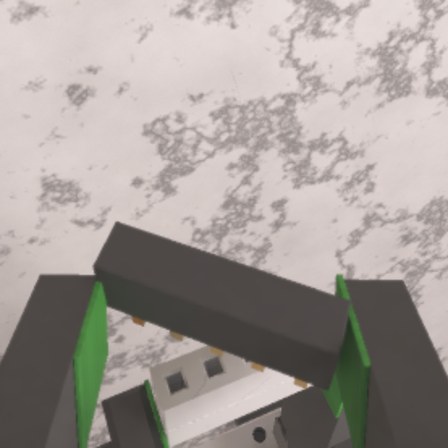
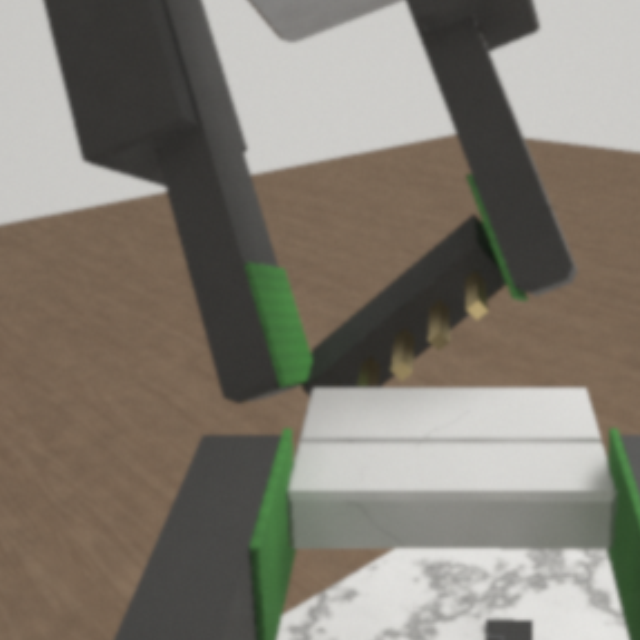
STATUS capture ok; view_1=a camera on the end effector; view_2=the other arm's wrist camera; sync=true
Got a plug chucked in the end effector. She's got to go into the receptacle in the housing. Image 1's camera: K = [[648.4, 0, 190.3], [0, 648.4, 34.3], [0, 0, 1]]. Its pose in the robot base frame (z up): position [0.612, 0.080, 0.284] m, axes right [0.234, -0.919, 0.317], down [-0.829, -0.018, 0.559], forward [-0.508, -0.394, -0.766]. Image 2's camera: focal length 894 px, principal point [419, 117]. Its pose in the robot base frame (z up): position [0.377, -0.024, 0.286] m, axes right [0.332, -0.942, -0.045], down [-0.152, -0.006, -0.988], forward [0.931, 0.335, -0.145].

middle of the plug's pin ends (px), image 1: [218, 348]
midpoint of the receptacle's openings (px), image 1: [249, 351]
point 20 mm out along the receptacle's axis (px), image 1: [253, 306]
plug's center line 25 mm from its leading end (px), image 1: [218, 286]
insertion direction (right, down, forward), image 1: [0.03, 0.73, 0.68]
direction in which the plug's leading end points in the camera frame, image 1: [0.03, 0.73, 0.68]
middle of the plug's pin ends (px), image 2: [402, 371]
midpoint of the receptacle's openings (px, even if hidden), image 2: [448, 412]
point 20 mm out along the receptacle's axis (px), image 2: [447, 345]
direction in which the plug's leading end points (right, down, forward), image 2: [-0.02, 0.25, -0.97]
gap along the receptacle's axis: 10 mm
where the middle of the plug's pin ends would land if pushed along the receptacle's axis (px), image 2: [399, 407]
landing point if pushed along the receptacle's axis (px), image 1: [217, 368]
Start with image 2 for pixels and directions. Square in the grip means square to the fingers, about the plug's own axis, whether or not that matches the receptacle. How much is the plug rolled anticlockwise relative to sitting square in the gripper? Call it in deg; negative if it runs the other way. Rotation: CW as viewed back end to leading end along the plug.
-19
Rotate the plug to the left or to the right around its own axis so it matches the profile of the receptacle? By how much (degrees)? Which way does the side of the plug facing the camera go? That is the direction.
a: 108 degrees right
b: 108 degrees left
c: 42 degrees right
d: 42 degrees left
c
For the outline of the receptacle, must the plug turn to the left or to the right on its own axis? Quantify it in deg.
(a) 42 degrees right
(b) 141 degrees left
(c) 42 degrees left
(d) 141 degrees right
a
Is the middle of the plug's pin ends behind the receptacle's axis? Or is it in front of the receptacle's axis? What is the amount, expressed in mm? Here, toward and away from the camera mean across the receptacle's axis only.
in front, 1 mm
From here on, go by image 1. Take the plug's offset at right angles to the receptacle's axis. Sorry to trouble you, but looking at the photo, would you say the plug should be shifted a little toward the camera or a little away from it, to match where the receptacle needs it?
away
